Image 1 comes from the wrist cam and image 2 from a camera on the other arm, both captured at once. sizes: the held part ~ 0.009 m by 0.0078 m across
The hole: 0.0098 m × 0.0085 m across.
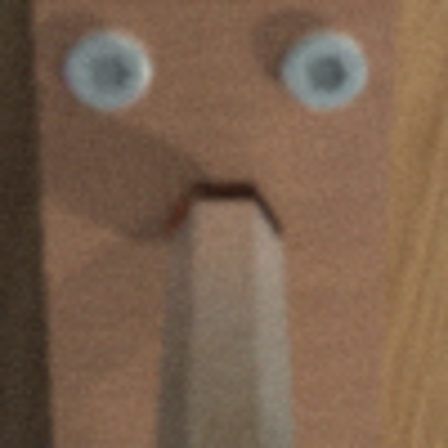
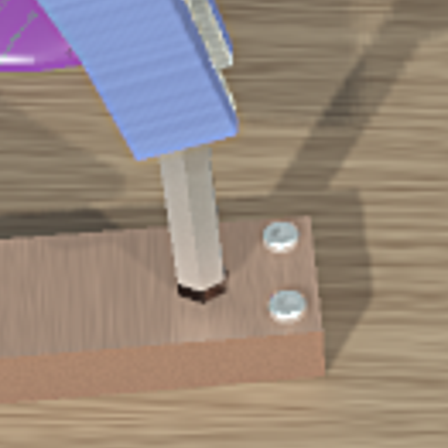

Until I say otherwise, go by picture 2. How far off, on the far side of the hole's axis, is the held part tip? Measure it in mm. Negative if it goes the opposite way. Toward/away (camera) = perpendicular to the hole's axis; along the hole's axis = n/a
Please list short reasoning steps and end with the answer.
Picture 2: tip at (200, 274), hole at (202, 282)
Picture 1: tip at (224, 243), hole at (221, 228)
Let g be the gap along the axis, d the offset away from picture 2's camera, and s the offset to the right in picture 2
s ≈ -0.1 mm
In picture 2 it looks 1.5 mm out along the axis: 0.68 g + 0.73 d = 1.5
In picture 1 it looks 0.3 mm across the axis (right is positive): -1.0 d - 0.06 s = 0.3
Solving: g = 2.5 mm, d = -0.3 mm
So: -0.3
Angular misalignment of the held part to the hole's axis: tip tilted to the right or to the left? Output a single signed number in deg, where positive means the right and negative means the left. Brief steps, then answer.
Tip at (200, 274)
20 mm back along its center line: (189, 190)
If it were straight, that would be at (189, 190)
The difference has a component of 0.1 px to the right
At about 6.24 px/mm, that's 0.1 / 6.24 = 0.0 mm
Its back end leans asin(0.0 / 20) = 0° that way
So: 0
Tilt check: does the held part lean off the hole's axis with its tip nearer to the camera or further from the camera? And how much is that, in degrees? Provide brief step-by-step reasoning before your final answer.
If it were straight, the held part would be seen about 43° from end-on
It's seen about 43° from end-on
Its back end leans 43 - 43 = 0°
So: 0°
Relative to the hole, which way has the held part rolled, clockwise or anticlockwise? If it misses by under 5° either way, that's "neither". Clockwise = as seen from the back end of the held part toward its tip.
neither
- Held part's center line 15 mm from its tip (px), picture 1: (224, 344)
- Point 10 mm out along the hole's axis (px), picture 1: (221, 291)
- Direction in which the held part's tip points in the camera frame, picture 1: [0.00, -0.42, 0.91]
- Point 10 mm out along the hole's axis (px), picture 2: (196, 242)
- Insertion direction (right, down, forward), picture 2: [-0.03, 0.64, 0.77]
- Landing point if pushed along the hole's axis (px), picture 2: (202, 283)
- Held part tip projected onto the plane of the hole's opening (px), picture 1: (224, 228)
